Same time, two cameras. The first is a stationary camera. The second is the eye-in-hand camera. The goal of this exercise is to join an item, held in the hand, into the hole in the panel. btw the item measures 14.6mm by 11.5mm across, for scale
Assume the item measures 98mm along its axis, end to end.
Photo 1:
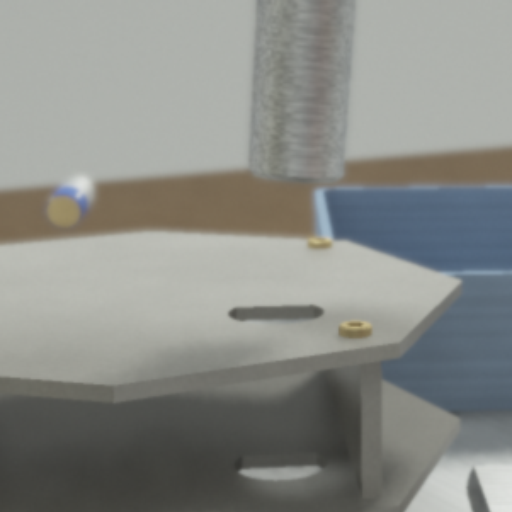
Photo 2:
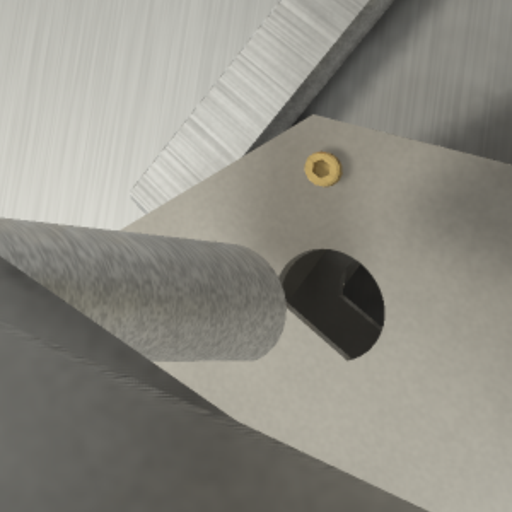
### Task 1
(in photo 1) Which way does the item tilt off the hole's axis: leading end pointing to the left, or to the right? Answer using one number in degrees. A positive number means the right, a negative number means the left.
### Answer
-5
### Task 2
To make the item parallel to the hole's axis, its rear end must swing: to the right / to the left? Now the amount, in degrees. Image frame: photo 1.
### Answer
Left, 5 degrees
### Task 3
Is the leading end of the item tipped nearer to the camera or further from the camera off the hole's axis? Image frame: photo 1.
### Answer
Nearer
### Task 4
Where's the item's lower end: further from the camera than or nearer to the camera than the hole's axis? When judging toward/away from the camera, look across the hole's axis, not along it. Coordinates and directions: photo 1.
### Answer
Further
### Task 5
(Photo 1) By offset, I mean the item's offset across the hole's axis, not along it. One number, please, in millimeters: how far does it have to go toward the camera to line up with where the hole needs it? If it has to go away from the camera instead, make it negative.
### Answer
+2.7 mm
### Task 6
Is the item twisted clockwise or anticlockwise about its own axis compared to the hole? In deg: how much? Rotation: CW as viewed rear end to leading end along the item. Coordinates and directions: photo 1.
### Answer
Anticlockwise, 8 degrees
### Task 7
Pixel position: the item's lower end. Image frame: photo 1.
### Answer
[295, 178]
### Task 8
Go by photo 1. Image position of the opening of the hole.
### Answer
[276, 312]
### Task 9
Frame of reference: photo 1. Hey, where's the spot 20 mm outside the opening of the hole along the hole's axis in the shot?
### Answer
[272, 181]
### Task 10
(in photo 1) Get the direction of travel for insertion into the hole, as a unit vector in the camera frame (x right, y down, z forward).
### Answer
[0.00, 0.95, 0.31]
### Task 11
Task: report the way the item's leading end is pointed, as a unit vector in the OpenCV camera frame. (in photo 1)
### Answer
[-0.09, 0.96, 0.27]
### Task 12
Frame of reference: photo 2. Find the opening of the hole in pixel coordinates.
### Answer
[328, 304]
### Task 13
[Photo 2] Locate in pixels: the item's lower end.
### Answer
[235, 302]
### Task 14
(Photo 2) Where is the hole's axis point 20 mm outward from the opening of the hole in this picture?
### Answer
[269, 307]
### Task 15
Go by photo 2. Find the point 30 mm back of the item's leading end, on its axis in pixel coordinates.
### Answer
[99, 296]
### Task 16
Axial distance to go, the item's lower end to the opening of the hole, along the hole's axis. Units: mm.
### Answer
20.1 mm
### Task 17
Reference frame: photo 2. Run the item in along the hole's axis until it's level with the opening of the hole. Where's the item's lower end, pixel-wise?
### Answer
[295, 300]
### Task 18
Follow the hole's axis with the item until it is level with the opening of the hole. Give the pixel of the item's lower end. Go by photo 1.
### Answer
[298, 307]
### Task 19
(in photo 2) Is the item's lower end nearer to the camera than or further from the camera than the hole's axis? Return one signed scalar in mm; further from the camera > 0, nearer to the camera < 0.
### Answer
4.3
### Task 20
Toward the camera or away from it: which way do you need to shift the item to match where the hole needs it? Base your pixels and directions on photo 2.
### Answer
Toward
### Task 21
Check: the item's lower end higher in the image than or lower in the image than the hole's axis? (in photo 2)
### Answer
Higher
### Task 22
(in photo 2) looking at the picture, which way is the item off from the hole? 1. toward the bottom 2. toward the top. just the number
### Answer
2
